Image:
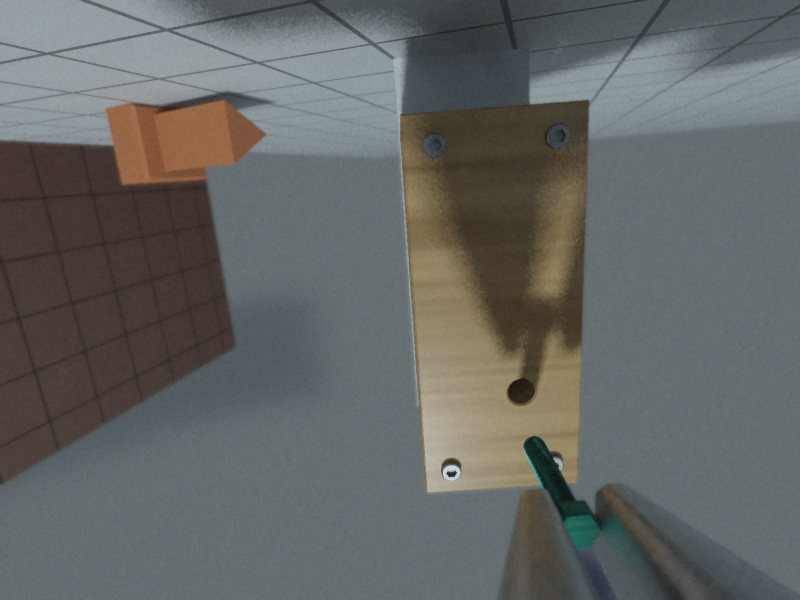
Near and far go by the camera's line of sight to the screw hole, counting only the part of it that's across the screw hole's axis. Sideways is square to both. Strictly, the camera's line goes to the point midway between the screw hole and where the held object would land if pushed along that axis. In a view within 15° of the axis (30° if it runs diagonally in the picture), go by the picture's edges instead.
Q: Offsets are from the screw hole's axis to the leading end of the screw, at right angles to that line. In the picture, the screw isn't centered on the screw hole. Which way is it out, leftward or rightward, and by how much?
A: Leftward, 2.7 mm
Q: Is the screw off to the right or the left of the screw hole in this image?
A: The left
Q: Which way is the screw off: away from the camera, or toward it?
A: away
